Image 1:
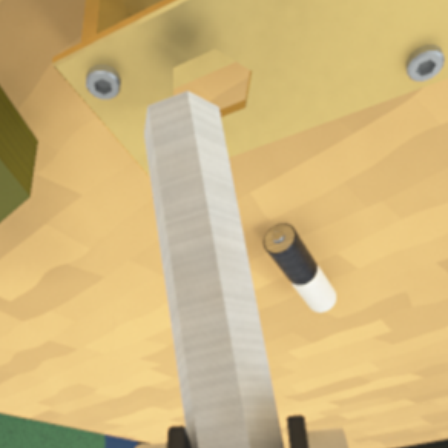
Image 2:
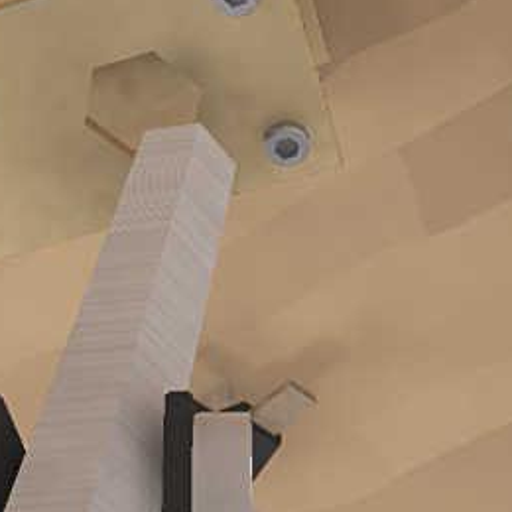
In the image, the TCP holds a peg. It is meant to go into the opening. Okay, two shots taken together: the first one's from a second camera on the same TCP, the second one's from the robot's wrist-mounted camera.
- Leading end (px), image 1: (180, 120)
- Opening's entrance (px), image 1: (211, 88)
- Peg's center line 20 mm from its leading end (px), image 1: (200, 242)
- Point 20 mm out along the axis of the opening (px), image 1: (215, 190)
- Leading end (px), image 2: (182, 171)
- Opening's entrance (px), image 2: (142, 106)
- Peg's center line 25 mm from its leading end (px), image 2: (147, 289)
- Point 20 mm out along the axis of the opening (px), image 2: (135, 213)
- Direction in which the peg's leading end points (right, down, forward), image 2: [0.08, -0.61, 0.79]
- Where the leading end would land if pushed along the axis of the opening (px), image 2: (183, 127)
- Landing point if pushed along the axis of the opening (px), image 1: (180, 78)

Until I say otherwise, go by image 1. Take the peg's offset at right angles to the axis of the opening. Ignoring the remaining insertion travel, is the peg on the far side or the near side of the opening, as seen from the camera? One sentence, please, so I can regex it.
It is on the near side.

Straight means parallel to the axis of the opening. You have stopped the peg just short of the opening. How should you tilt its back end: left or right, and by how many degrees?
Left, 7°

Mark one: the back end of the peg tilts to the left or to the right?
right

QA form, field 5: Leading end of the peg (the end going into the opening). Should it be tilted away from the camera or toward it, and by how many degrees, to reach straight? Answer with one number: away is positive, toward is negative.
8°

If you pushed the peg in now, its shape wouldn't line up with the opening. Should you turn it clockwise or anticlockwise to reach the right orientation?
Turn it anticlockwise.

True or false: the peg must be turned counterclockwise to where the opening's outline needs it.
True

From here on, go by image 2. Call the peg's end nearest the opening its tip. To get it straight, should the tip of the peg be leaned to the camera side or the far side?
Lean it 8° to the camera side.
